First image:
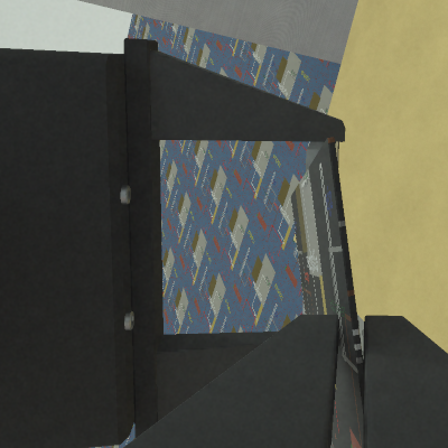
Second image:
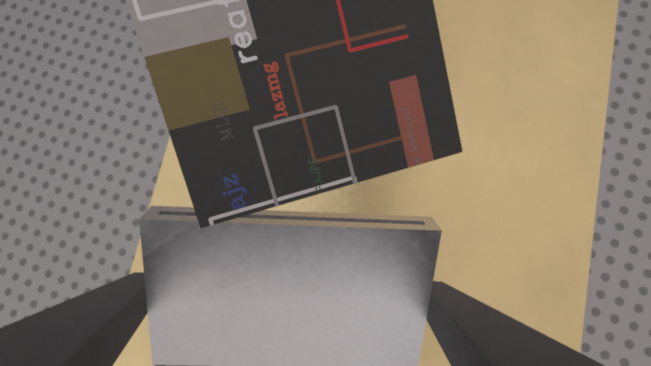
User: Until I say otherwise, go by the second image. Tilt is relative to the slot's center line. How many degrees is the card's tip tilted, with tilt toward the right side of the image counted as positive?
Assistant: 18°
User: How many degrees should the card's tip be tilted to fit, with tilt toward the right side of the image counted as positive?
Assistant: -18°
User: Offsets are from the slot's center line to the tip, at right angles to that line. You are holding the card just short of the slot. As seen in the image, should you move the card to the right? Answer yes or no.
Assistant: No
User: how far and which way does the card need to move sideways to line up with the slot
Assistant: 8.2 mm left
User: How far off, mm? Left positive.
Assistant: -8.2 mm
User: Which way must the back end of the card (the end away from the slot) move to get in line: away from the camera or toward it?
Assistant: Toward it
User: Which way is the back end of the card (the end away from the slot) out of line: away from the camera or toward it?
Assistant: Away from the camera
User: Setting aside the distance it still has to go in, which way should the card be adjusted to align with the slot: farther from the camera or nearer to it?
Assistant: Farther
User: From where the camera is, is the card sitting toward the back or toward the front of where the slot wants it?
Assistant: front
